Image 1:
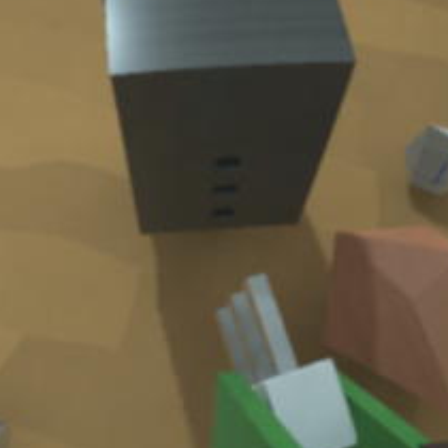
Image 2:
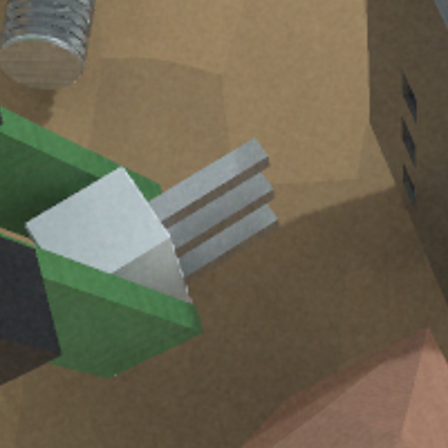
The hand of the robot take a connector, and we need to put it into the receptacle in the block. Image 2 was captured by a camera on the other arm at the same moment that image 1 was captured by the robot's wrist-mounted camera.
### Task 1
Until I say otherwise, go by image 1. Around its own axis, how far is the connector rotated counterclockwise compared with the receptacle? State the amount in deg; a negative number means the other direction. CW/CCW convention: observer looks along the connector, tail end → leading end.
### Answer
-9

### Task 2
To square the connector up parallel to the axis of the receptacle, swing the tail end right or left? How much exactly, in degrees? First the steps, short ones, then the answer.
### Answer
Leading end at x=237, y=295
20 mm back along its center line: x=269, y=390
If it were straight, that would be at x=244, y=394
The difference has a component of 24.8 px right
At about 5.11 px/mm, that's 24.8 / 5.11 = 4.9 mm
Its tail end leans asin(4.9 / 20) = 14° that way, so its leading end points left
=> left, 14 degrees

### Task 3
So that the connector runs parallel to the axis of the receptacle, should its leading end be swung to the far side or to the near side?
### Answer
far side
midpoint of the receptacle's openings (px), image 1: x=226, y=191
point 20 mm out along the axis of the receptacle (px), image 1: x=235, y=281
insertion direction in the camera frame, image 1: [-0.02, -0.95, 0.30]
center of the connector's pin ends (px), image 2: x=267, y=184
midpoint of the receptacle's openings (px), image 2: x=409, y=143
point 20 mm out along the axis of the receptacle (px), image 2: x=286, y=179
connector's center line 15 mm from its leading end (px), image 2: x=183, y=236
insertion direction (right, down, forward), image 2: [0.93, -0.27, 0.23]
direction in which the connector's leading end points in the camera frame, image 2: [0.81, -0.51, 0.28]
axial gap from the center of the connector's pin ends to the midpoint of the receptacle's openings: 23.0 mm
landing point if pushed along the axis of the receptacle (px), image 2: x=409, y=143
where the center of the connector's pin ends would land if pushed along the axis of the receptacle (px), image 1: x=226, y=191

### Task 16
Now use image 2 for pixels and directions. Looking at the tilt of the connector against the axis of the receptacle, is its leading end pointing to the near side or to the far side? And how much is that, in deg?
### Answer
far side, 4 degrees

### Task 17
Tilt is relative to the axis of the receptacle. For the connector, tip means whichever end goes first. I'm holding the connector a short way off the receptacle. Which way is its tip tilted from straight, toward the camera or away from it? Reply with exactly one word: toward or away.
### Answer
away
